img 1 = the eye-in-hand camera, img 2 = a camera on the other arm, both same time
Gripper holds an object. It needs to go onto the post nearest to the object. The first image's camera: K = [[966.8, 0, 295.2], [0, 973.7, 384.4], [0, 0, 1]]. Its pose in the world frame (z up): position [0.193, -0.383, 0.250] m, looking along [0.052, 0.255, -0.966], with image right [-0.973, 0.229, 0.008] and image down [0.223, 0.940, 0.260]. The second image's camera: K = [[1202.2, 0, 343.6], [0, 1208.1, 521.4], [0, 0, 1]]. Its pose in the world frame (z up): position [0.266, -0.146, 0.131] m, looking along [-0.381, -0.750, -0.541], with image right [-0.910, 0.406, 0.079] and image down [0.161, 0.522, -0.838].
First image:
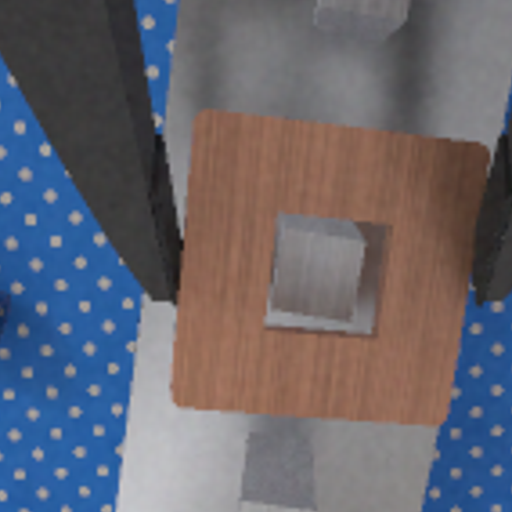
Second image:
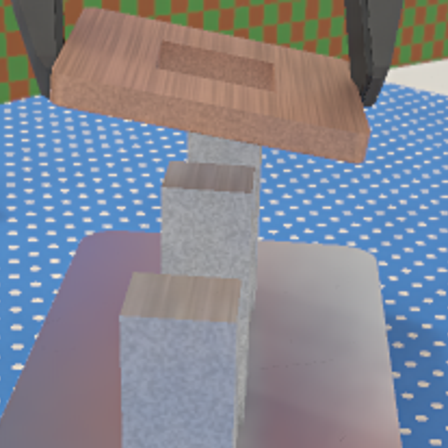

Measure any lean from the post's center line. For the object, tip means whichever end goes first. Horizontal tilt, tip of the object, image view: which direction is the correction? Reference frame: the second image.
Right
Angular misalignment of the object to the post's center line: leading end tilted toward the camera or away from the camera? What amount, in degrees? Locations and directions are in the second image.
1° away
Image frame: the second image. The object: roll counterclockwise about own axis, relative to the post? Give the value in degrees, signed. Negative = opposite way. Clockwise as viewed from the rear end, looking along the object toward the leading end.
+3
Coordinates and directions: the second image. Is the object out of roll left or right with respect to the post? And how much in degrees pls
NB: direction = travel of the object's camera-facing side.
3° right
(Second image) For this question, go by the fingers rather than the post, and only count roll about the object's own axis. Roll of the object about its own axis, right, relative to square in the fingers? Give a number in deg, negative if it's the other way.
-7
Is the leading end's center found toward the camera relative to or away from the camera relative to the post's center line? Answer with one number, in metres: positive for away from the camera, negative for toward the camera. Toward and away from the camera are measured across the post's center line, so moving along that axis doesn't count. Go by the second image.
+0.003
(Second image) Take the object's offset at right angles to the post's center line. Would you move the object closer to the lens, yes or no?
Yes
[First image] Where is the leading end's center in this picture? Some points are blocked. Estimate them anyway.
[323, 272]
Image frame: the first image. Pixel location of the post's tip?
[318, 276]
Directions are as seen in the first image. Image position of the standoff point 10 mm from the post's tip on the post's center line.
[319, 284]
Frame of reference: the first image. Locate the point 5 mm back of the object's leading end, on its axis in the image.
[328, 277]
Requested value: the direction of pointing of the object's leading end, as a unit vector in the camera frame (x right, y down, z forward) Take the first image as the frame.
[-0.14, -0.28, 0.95]
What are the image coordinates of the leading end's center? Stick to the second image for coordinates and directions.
[213, 94]
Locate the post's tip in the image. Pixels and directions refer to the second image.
[209, 176]
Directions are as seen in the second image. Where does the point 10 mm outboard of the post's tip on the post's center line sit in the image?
[210, 120]
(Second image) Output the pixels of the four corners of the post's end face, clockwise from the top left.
[169, 160], [255, 166], [252, 193], [161, 187]
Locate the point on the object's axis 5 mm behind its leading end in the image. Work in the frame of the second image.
[217, 65]
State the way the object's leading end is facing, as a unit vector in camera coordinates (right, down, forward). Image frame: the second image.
[-0.21, 0.82, 0.53]
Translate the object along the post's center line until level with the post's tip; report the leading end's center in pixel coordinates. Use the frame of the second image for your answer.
[211, 172]
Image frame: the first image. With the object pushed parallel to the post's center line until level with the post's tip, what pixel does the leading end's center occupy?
[321, 262]
